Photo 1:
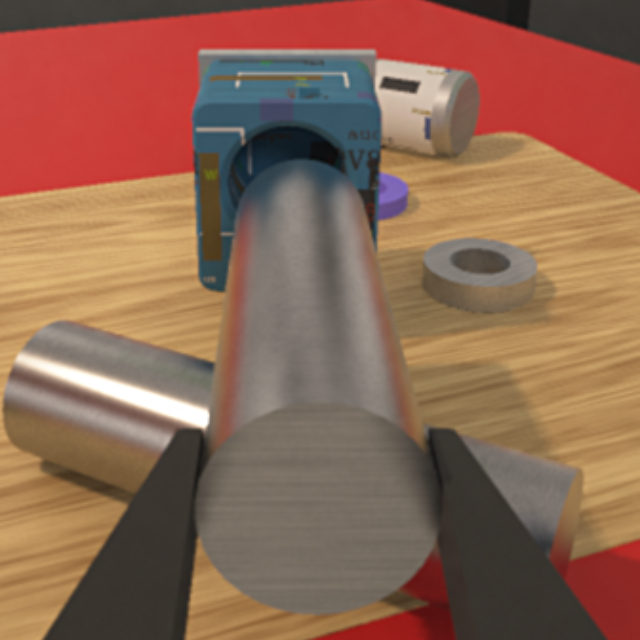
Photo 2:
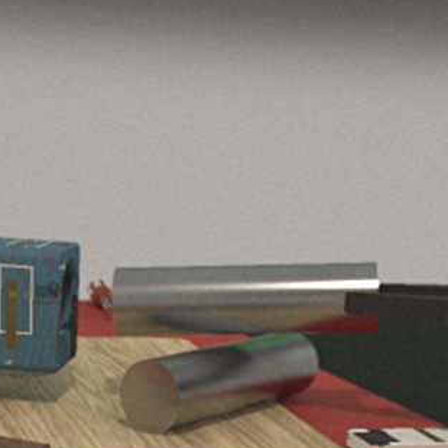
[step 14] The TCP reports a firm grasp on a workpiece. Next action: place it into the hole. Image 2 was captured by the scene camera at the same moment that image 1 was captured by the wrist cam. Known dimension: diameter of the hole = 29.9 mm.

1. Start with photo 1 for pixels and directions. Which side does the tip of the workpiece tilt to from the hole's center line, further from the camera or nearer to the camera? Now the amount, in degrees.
Further, 5°
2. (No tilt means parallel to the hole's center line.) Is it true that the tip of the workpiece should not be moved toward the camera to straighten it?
No
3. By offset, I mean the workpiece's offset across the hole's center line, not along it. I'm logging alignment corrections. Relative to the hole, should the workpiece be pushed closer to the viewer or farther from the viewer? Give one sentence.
It should be pushed closer to the viewer.
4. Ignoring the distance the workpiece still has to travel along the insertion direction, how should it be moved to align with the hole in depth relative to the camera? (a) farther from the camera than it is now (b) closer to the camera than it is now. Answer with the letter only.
b
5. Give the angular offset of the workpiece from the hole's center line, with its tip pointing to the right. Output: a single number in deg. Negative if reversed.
-1
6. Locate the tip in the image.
x=300, y=222
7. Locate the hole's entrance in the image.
x=288, y=186
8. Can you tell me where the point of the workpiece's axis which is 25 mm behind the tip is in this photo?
x=303, y=261
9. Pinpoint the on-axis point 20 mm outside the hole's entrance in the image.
x=287, y=218
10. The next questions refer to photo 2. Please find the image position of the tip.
x=117, y=302
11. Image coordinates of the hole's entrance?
x=69, y=297
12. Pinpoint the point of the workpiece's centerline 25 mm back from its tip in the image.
x=175, y=301
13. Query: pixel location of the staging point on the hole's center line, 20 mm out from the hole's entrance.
x=115, y=301
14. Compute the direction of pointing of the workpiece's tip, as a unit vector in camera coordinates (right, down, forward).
[-1.00, 0.01, 0.08]
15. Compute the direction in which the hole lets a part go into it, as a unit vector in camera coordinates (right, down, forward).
[-0.99, -0.08, 0.07]
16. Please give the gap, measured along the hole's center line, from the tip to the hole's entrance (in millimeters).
20.5 mm
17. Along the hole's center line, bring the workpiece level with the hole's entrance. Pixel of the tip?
x=70, y=298
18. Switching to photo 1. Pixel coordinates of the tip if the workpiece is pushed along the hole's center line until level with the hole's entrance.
x=300, y=189
